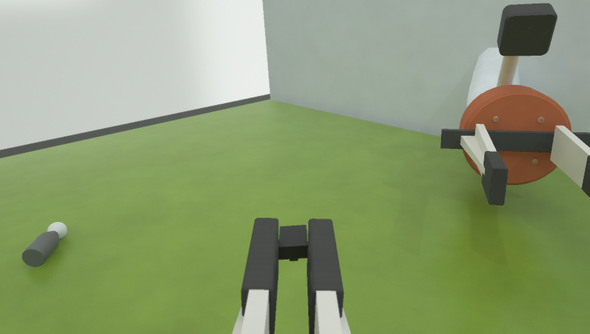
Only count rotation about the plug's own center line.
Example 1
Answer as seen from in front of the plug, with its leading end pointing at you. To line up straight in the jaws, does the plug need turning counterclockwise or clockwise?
Counterclockwise
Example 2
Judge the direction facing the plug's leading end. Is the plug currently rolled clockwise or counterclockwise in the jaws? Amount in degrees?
5° clockwise
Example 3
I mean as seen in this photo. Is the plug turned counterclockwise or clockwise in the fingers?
Counterclockwise
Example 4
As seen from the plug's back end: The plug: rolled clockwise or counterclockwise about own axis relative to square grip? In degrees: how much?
5° counterclockwise
